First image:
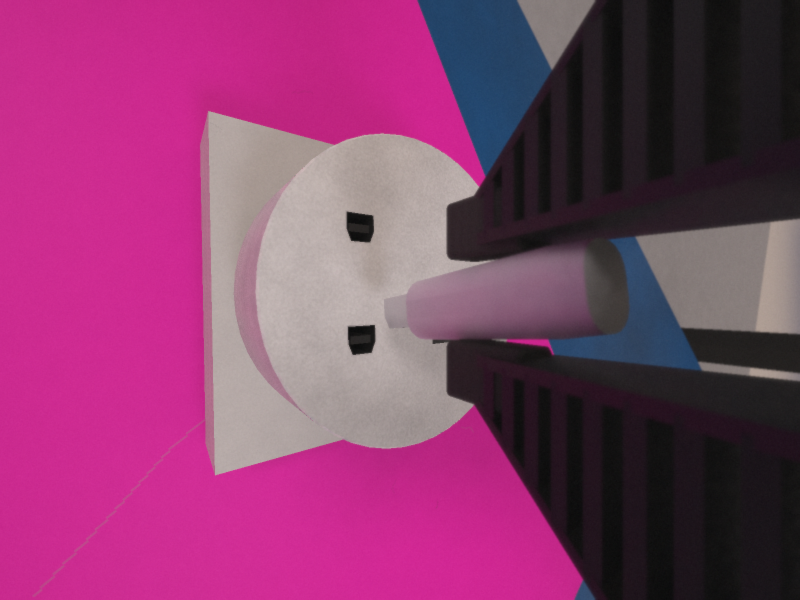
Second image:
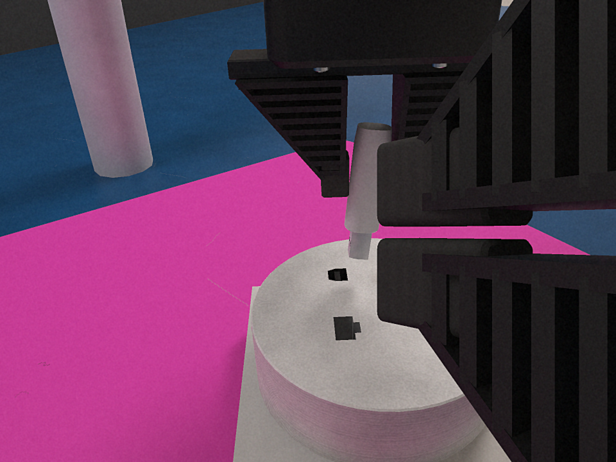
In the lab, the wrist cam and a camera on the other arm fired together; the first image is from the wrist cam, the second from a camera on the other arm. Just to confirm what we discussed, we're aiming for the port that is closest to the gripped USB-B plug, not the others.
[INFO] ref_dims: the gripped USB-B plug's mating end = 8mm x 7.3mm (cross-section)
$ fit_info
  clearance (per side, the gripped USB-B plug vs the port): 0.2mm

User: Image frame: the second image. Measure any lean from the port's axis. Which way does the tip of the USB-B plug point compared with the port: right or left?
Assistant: Left
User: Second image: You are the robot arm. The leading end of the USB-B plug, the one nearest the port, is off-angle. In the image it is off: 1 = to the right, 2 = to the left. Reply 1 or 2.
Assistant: 2
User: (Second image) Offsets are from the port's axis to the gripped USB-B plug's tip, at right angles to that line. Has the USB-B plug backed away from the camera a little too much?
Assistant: No
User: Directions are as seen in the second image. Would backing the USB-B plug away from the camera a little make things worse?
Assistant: No
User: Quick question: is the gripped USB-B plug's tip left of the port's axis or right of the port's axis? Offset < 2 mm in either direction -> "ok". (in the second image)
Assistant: right
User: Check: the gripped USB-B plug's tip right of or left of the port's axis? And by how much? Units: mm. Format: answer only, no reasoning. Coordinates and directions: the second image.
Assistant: 7.9 mm right
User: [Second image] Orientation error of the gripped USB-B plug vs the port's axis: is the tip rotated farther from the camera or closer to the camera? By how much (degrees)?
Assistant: 5° closer
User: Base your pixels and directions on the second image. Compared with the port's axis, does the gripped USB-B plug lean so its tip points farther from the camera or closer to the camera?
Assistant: closer
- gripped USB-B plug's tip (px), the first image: (398, 313)
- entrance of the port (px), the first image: (362, 339)
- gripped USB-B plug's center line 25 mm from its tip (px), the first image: (464, 304)
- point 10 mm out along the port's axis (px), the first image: (381, 343)
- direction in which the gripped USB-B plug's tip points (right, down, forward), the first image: [-0.51, 0.10, 0.86]
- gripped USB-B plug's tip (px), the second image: (357, 254)
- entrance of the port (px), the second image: (337, 274)
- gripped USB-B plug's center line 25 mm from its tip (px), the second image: (365, 195)
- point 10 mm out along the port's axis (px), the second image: (337, 254)
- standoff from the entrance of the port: 12.3 mm
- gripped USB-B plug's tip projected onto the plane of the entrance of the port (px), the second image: (356, 279)
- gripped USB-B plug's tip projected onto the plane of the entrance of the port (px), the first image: (373, 312)
